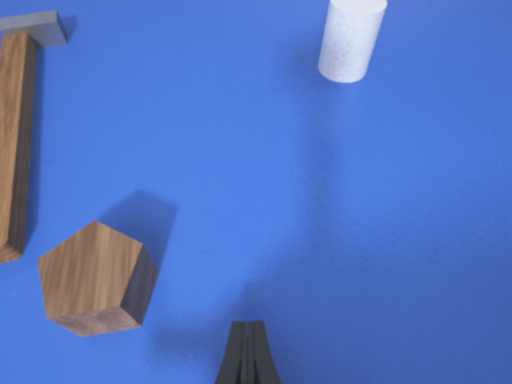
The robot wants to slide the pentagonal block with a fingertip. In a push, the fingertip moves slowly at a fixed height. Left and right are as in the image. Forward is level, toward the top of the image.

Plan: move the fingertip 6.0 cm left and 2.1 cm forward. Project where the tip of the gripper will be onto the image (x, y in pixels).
(121, 288)

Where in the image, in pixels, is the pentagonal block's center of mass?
(102, 281)

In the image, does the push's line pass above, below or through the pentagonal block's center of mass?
Through it

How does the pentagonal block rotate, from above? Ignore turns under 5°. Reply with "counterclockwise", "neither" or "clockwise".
neither

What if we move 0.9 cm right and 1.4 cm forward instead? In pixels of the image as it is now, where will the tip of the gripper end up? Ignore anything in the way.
(268, 304)

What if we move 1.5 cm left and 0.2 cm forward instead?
(213, 331)
